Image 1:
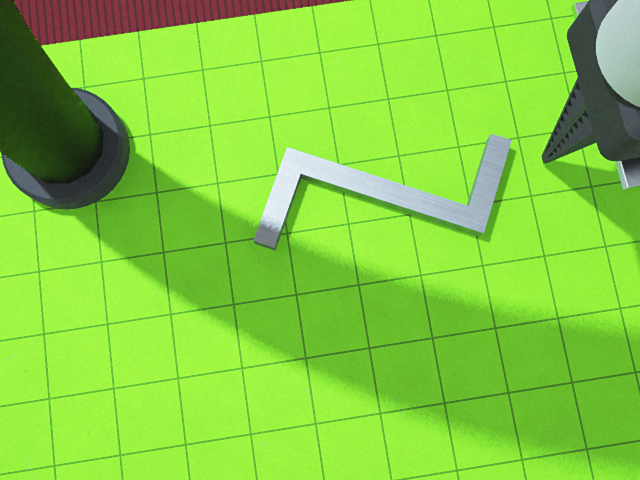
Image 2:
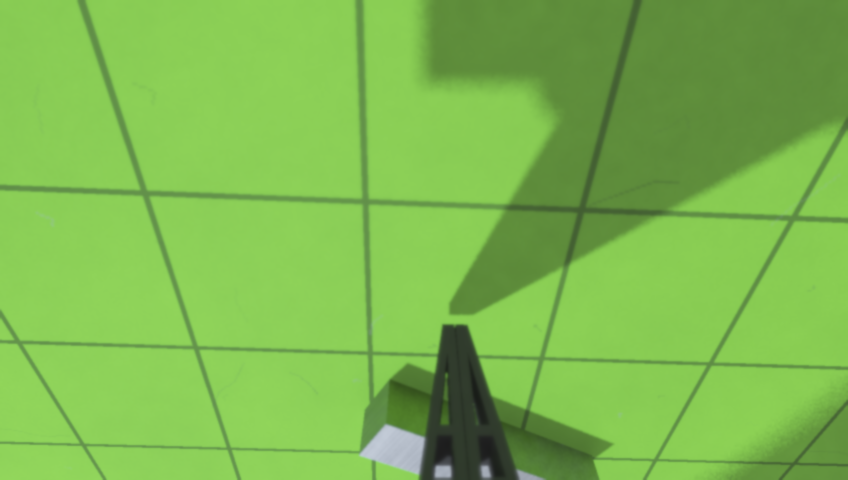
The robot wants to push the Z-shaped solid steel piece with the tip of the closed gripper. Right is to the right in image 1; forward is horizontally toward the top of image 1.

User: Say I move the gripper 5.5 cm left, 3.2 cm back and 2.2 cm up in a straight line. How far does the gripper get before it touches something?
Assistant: All the way
